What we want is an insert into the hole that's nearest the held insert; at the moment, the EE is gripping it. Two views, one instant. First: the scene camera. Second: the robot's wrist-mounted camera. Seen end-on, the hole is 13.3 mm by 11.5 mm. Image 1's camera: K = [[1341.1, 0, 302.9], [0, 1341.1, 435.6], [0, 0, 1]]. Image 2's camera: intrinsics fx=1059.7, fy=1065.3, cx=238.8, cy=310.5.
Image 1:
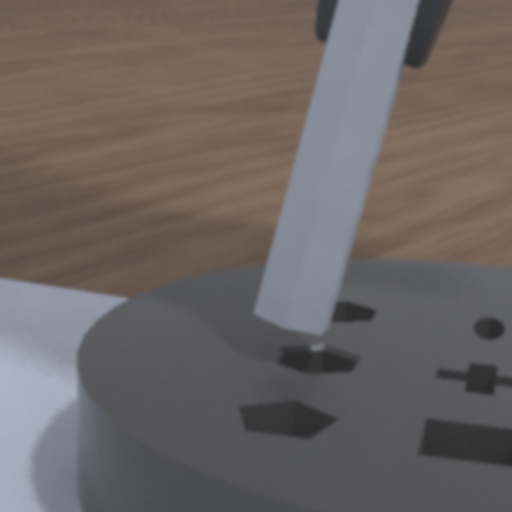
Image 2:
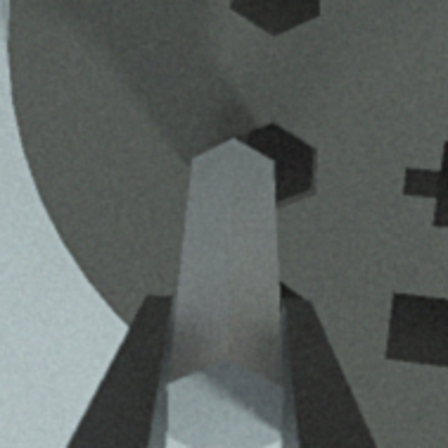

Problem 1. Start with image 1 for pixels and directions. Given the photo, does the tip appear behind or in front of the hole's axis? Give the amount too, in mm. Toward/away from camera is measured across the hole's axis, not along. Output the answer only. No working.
behind, 1.2 mm
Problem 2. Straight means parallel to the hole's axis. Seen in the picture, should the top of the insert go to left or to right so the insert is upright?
left
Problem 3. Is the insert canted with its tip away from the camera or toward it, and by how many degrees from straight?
Tip toward the camera, 5°
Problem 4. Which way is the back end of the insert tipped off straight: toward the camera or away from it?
The back end is tipped away from the camera.
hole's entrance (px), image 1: (316, 359)
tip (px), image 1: (291, 321)
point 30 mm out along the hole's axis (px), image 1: (330, 164)
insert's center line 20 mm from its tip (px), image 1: (327, 194)
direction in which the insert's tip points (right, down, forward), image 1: [-0.27, 0.92, 0.29]
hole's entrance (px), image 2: (271, 167)
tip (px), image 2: (232, 181)
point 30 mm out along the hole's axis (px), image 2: (226, 300)
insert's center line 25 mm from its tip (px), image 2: (229, 275)
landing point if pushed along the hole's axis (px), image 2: (240, 160)
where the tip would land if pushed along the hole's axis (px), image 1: (289, 354)
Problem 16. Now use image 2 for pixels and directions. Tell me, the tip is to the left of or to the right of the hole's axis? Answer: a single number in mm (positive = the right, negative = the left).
-4.4
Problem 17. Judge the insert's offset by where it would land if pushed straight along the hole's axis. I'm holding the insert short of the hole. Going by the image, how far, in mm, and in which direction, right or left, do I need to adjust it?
4.4 mm, right
